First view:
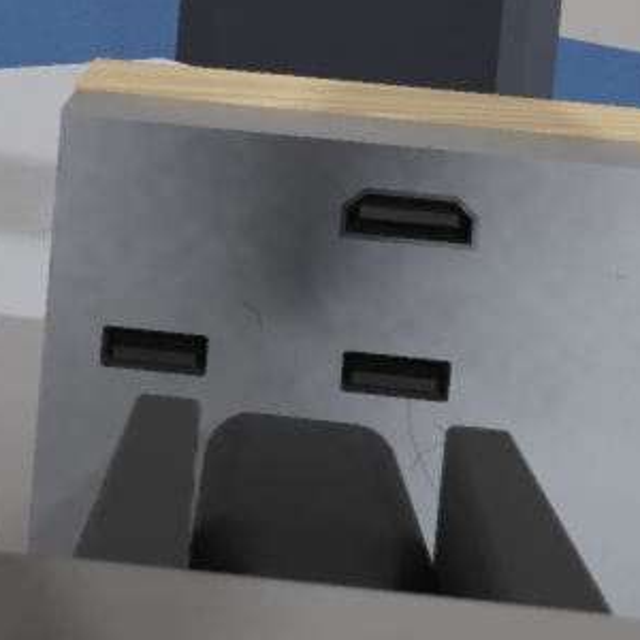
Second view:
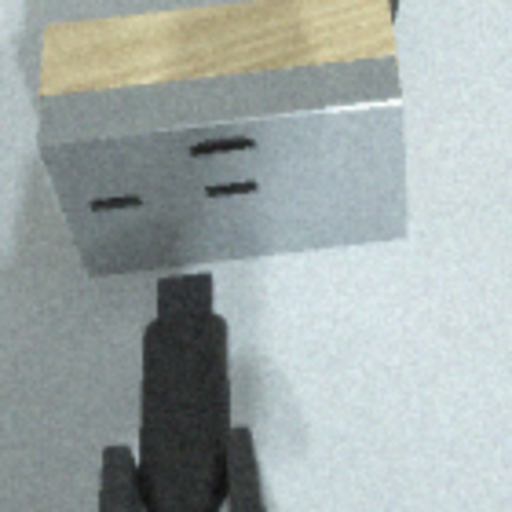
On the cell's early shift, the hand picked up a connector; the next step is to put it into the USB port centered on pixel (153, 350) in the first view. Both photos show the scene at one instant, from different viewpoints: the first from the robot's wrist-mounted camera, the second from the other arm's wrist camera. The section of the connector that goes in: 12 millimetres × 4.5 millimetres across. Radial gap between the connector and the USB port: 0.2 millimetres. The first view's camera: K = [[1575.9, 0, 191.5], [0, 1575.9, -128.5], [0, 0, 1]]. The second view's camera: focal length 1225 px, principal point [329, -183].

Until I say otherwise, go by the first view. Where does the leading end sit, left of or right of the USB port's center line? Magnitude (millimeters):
Right, 16.6 mm
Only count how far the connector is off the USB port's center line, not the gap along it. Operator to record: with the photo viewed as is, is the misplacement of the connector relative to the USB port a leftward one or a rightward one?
Rightward
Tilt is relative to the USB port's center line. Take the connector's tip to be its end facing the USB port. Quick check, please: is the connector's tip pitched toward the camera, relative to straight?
No
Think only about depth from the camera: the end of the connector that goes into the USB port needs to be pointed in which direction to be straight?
Toward the camera
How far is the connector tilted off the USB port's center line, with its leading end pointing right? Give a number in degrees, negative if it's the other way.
0
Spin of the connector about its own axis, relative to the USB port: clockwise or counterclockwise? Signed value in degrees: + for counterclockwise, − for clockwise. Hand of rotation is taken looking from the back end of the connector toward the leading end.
0
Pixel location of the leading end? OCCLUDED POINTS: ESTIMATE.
[297, 440]
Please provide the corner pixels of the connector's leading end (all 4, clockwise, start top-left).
[240, 410], [359, 423], [355, 470], [236, 456]
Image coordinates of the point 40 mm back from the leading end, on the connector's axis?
[309, 561]
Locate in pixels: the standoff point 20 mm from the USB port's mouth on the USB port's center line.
[135, 418]
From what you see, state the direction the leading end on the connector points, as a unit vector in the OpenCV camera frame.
[0.05, 0.13, 0.99]
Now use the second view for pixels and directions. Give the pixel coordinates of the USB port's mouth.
[115, 203]
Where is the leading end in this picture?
[186, 280]
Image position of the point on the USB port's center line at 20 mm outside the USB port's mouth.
[112, 282]
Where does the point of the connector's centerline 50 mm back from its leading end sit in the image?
[184, 502]
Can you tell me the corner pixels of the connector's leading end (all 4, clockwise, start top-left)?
[157, 277], [211, 270], [214, 283], [160, 290]
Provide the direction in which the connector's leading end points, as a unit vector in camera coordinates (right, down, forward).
[-0.09, -0.52, 0.85]
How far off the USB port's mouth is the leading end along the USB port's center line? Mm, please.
22.0 mm
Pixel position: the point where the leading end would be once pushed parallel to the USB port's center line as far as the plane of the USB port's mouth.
[185, 194]
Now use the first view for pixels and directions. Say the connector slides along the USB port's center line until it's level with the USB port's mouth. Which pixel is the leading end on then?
[298, 363]
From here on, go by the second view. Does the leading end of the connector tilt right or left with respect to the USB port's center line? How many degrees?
Right, 1 deg
